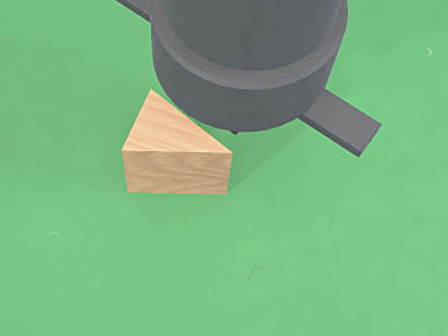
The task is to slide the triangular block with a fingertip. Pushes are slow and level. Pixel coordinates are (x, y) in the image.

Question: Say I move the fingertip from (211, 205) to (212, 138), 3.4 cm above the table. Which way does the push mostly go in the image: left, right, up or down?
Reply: up

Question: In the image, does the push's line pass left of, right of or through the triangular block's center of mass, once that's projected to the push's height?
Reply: Right of it

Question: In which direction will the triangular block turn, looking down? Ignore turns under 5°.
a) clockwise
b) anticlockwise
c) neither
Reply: b
